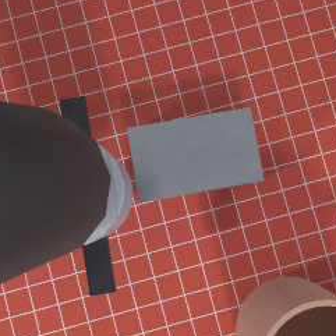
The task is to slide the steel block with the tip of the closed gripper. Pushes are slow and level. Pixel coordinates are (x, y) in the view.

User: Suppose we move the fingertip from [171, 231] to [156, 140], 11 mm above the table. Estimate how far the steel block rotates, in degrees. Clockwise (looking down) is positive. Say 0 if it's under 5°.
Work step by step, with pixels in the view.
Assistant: In the view, it goes mostly up.
The center of mass is at [194, 156].
The push's line passes left of the center of mass.
Pushing up, left of the center of mass, turns it clockwise.
Answer: 50
